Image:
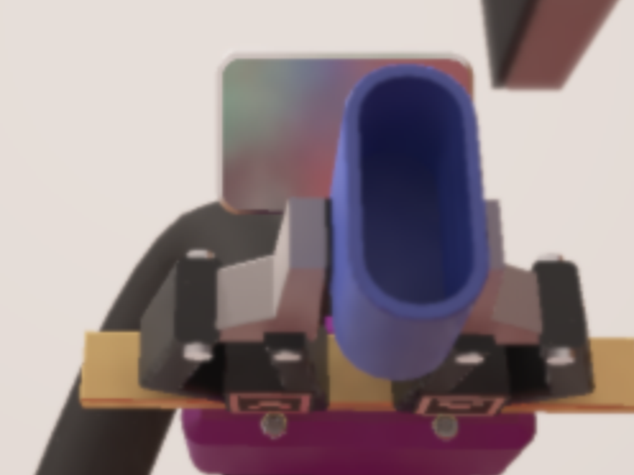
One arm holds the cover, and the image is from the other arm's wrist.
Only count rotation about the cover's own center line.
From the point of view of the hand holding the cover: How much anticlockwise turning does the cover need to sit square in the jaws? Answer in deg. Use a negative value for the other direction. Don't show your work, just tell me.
0
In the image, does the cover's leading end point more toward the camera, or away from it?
toward
